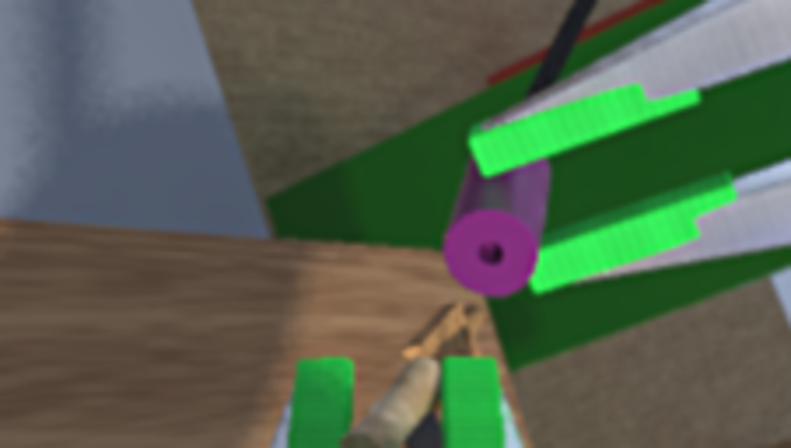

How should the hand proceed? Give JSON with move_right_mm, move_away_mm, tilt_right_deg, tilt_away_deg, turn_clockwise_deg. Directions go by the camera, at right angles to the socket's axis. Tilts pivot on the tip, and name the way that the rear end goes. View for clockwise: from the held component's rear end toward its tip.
{"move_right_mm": 0.3, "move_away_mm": -4.9, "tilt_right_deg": 12, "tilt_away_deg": 2, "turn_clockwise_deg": 0}
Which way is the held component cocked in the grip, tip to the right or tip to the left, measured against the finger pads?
right
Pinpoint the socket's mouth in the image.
x=490, y=254
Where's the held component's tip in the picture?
x=474, y=316
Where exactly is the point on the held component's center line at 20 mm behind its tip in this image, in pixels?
x=432, y=368
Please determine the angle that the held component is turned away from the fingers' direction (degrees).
22
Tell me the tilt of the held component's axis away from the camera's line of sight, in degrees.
29
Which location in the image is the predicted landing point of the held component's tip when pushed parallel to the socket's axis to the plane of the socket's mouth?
x=482, y=278
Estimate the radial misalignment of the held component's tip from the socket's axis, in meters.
0.005
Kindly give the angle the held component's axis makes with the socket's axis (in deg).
12
